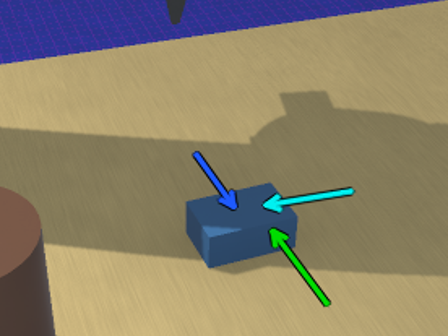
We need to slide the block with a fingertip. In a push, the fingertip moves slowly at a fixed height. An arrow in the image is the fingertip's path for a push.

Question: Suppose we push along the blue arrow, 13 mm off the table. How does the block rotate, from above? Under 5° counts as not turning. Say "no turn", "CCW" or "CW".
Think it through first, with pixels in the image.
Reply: The push goes from (196, 154) to (233, 206).
In the image, it goes mostly down.
The center of mass is at (240, 224). Projected to the push's height, it's at (240, 216).
The push's line passes through the center of mass.
Pushing down, through the center of mass, slides it with almost no turn.
Answer: no turn
